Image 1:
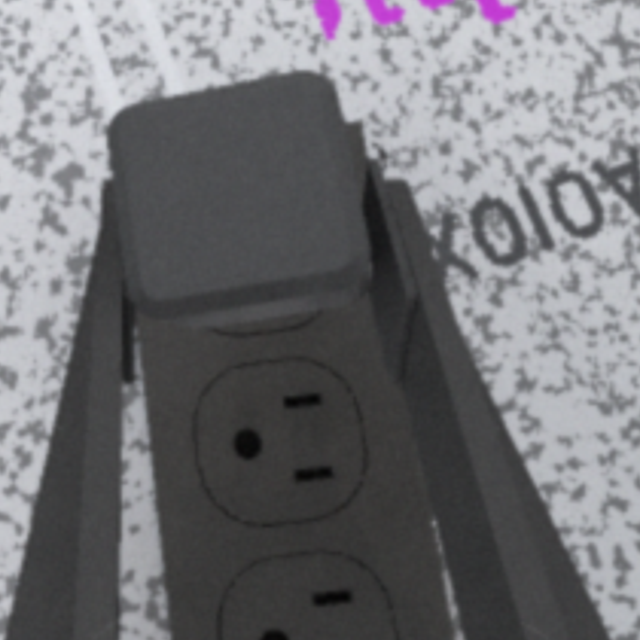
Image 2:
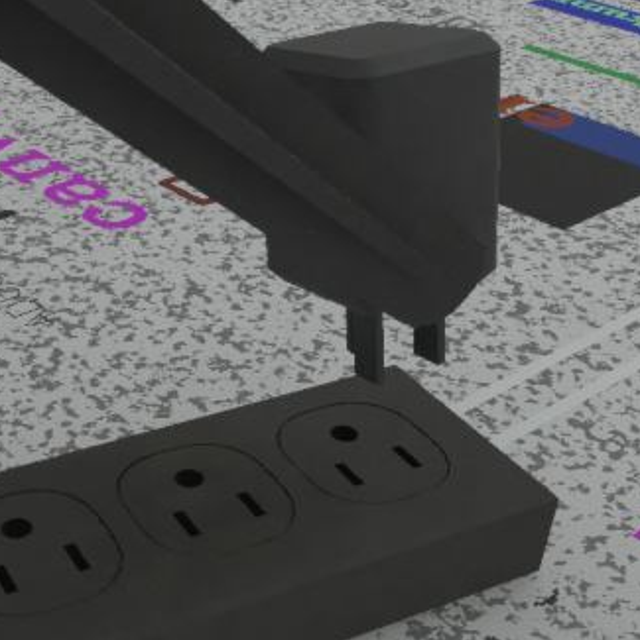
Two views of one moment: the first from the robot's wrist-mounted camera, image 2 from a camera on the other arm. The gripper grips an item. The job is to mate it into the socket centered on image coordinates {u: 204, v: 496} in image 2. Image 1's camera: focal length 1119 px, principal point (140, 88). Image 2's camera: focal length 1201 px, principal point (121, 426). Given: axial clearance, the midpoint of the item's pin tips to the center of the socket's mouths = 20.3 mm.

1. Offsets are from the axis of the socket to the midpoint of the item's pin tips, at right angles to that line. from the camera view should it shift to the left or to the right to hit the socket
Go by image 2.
to the left
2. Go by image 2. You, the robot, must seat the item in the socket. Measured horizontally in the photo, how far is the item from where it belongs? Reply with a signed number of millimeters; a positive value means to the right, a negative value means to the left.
+27.7 mm
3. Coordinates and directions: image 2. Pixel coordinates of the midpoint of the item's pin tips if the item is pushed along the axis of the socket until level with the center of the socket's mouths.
(366, 453)
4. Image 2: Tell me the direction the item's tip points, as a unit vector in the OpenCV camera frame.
[0.12, 0.89, 0.43]
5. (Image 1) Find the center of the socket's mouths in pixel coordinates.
(279, 440)
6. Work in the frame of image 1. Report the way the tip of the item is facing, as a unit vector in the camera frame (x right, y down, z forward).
[0.20, 0.24, 0.95]
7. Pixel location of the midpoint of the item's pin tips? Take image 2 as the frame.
(381, 360)
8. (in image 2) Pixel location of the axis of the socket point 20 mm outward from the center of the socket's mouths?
(210, 403)
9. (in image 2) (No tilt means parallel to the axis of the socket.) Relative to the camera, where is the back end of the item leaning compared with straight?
Away from the camera
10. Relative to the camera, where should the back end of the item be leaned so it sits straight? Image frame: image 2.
Toward the camera
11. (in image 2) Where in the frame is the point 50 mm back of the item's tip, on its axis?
(373, 69)
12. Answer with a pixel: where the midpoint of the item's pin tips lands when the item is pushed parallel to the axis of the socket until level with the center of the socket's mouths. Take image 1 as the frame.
(259, 256)
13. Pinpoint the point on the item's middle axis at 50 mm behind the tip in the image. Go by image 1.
(235, 195)
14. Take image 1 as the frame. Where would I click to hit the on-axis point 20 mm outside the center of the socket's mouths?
(293, 439)
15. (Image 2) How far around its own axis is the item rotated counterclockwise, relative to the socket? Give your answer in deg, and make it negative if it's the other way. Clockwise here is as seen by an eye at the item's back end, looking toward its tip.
2
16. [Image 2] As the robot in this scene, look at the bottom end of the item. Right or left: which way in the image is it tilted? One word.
right
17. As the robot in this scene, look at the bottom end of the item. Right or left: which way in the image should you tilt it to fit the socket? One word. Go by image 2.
left
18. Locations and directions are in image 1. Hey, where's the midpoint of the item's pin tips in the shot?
(270, 237)
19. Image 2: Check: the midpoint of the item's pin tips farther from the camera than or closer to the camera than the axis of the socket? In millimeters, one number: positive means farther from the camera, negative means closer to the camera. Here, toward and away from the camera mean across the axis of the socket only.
18.5
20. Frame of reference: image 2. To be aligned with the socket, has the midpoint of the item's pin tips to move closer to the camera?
yes
